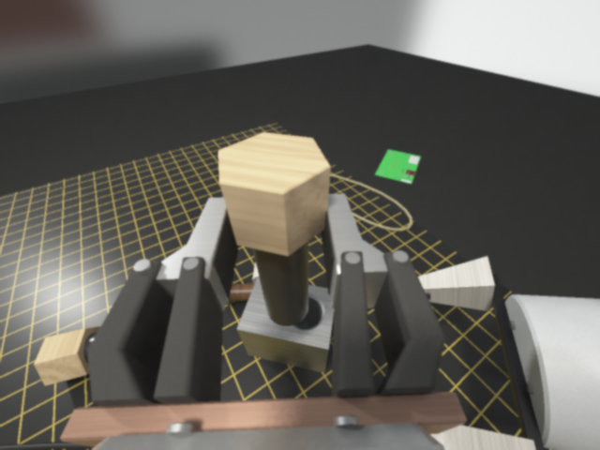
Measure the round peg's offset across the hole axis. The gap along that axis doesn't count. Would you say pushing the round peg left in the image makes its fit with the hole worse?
Yes
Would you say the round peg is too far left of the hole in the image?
Yes
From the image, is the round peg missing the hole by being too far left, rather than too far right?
Yes
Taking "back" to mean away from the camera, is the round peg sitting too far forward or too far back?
too far forward
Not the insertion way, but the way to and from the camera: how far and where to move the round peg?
16.6 mm farther from the camera
